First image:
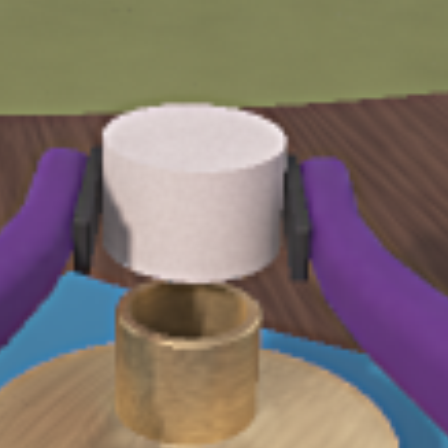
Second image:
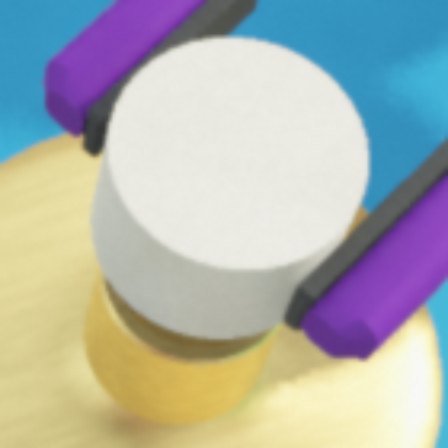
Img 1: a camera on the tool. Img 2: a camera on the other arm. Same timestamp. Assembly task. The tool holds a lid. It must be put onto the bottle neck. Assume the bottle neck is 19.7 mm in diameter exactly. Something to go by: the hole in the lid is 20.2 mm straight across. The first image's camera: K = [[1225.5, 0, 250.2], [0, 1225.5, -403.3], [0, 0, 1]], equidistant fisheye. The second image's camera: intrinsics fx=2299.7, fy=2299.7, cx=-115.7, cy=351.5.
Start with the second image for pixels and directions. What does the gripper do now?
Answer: It's lined up and straight, so slide it straight on.
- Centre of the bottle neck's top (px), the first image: x=188, y=308
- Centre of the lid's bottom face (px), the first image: x=191, y=242
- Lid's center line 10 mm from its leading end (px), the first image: x=193, y=176
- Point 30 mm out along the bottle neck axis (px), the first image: x=194, y=110
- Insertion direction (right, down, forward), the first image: [-0.04, 1.00, -0.06]
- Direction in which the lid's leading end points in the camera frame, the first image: [-0.04, 1.00, -0.05]
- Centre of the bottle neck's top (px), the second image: x=197, y=274
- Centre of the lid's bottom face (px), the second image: x=211, y=228
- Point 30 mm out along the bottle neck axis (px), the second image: x=245, y=133
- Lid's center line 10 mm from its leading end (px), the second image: x=227, y=180
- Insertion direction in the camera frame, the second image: [-0.02, 0.38, 0.92]
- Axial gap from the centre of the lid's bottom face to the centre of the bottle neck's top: 10.5 mm
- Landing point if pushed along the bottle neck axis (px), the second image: x=195, y=273
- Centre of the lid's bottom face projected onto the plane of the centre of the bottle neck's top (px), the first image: x=189, y=308
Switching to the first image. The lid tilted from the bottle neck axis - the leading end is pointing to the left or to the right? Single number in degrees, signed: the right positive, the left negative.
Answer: 0
